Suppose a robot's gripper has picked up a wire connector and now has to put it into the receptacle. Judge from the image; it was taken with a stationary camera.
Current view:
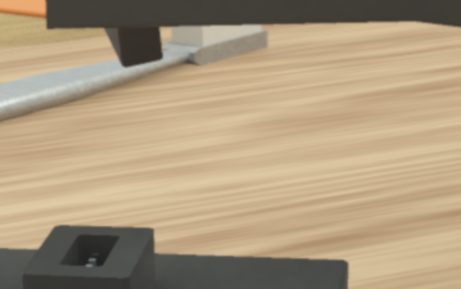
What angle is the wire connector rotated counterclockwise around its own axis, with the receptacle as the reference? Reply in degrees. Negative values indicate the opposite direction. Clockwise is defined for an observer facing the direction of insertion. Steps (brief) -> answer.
Across its leading end, its midline runs from (111,46) to (152,38)
Matched to the receptacle, that would run from (111,43) to (152,41)
So it's rolled about 22° counterclockwise
Answer: 22
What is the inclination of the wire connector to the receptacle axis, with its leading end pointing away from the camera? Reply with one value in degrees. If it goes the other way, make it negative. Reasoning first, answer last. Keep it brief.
If it were straight, the wire connector would be seen about 79° from end-on
It's seen about 61° from end-on
Its top leans 79 - 61 = 18° towards the camera, so its leading end points away from the camera
Answer: 18
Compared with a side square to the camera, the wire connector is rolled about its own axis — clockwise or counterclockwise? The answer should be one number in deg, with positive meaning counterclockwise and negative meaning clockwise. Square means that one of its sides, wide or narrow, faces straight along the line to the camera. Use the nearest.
10
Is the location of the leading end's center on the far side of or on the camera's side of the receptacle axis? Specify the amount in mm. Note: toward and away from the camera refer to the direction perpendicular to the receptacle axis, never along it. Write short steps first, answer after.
Leading end at (132,42), receptacle at (90,250)
Gap along the axis ≈ 23.9 mm
Pushed straight in, it lands at (137,252)
Its miss has a component of 3.1 px towards the camera
Scale that way ≈ 2.74 px/mm
Offset = 3.1 / 2.74 = 1.1 mm
Answer: 1.1 mm to the camera's side
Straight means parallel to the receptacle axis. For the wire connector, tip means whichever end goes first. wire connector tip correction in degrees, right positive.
-5
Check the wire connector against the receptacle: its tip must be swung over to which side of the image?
Left
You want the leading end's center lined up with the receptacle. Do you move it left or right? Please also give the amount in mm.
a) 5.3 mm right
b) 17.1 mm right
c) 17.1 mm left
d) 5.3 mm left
d
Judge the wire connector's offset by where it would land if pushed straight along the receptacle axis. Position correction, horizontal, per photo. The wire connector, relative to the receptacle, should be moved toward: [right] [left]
Left
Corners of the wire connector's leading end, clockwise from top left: (101,24), (140,16), (164,61), (123,70)
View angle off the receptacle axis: 72°
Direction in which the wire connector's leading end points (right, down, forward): [0.17, 0.84, 0.52]
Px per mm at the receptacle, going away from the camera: 2.7
